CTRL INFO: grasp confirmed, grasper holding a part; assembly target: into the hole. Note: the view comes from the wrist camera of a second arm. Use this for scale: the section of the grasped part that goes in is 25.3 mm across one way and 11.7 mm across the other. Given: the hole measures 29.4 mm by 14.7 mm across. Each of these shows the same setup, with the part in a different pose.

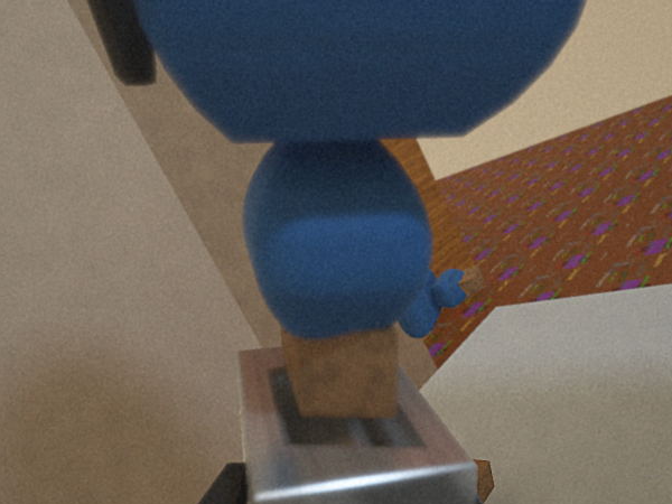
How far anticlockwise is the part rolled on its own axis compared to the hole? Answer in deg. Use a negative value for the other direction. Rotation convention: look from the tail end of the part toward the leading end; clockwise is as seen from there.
0

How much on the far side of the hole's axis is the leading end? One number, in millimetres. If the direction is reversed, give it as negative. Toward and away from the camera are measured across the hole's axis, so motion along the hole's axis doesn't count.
1.3

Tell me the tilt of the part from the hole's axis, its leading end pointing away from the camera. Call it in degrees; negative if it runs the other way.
0

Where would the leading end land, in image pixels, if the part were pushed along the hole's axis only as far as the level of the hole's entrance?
(331, 391)

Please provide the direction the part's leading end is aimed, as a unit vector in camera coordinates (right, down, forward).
[0.02, 0.97, 0.26]

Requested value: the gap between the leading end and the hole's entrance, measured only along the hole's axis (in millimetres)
1.5

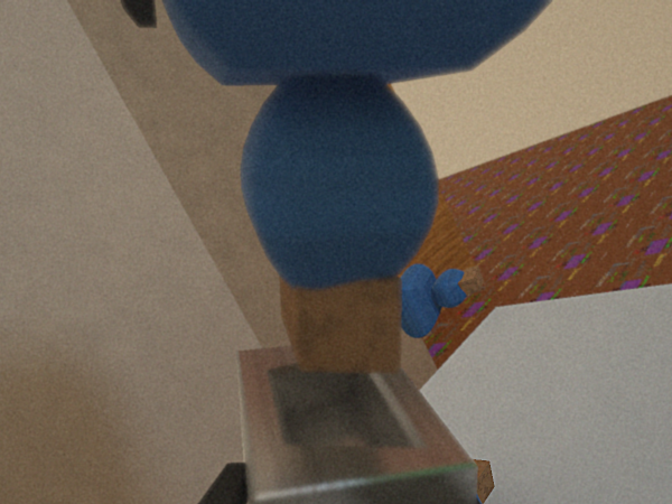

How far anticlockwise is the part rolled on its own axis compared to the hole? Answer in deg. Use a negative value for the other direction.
0

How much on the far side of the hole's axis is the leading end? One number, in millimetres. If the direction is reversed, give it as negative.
0.0

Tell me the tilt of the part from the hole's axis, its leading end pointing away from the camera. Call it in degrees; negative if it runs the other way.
0

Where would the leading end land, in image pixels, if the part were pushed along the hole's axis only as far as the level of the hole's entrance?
(332, 395)

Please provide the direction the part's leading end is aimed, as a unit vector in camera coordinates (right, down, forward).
[0.01, 0.97, 0.26]

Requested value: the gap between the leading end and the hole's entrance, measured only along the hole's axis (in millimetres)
8.2

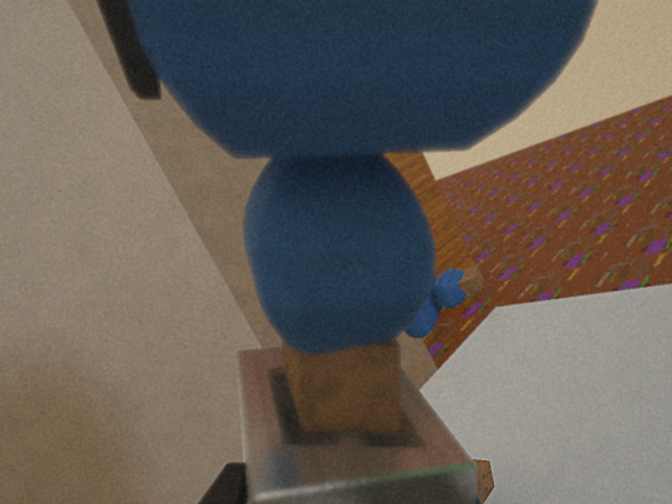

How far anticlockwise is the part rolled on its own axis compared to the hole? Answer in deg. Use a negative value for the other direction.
0

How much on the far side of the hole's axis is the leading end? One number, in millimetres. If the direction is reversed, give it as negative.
0.0

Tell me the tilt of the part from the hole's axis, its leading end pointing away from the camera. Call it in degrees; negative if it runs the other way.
0

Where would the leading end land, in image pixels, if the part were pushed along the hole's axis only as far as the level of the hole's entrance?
(332, 395)

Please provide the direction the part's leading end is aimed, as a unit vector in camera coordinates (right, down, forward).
[0.02, 0.97, 0.26]

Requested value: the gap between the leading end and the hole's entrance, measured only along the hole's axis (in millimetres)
0.1

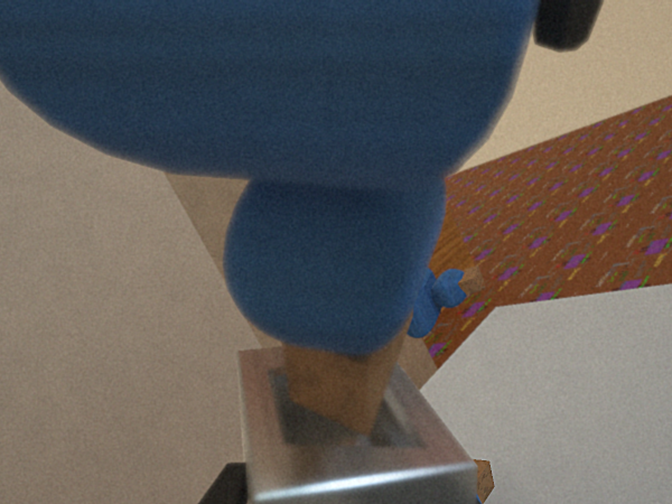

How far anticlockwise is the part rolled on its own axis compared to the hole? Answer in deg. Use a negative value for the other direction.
-31

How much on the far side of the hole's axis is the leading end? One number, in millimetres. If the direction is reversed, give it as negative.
0.6

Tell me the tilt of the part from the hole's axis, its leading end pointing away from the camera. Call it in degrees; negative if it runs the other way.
16

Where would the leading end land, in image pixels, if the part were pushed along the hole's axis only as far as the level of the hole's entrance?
(353, 393)

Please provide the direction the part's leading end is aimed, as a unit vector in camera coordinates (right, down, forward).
[0.06, 0.86, 0.51]

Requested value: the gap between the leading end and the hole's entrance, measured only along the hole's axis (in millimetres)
4.1

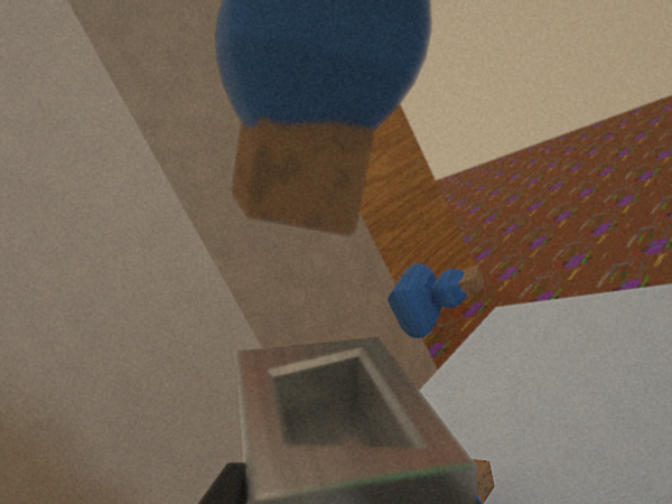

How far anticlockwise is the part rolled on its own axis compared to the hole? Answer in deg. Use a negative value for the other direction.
3

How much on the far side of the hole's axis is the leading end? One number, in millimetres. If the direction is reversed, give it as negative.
-1.1

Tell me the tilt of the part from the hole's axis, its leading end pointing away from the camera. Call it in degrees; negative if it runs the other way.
-2

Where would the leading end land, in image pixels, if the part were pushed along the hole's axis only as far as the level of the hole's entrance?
(291, 401)

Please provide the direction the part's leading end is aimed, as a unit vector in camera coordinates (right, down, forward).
[-0.18, 0.96, 0.21]

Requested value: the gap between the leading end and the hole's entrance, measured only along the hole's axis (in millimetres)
26.6

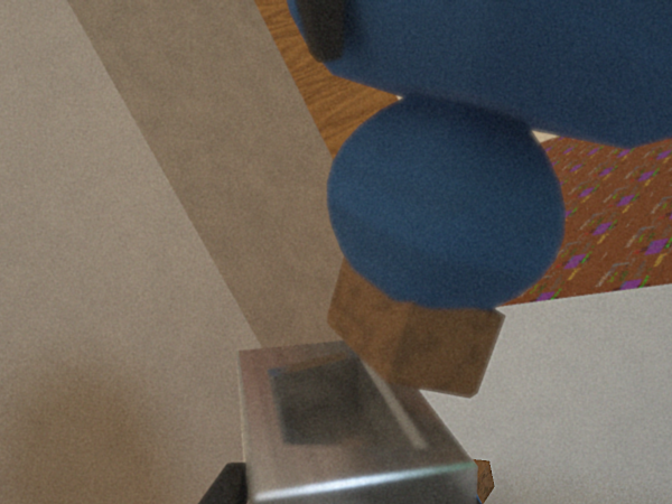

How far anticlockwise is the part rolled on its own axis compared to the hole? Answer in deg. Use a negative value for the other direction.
14

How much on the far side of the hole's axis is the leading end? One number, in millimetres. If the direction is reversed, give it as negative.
1.3

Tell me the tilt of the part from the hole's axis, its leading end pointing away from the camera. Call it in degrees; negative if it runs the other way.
-1

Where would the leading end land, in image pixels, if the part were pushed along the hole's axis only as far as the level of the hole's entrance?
(387, 391)

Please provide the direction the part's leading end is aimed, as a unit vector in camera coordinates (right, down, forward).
[-0.27, 0.93, 0.24]

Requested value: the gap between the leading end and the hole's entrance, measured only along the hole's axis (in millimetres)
5.9
